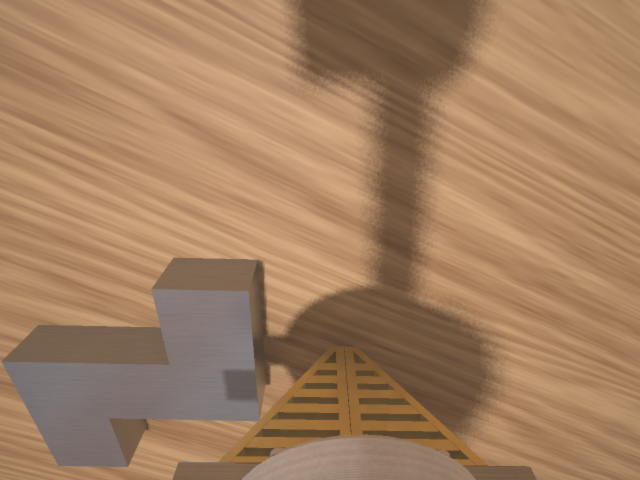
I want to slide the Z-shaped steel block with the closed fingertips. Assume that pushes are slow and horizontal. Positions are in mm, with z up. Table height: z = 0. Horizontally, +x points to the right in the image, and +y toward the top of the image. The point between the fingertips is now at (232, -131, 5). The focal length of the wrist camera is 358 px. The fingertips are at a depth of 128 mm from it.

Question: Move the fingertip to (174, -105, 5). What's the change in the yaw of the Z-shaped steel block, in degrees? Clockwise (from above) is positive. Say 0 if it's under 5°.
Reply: -32
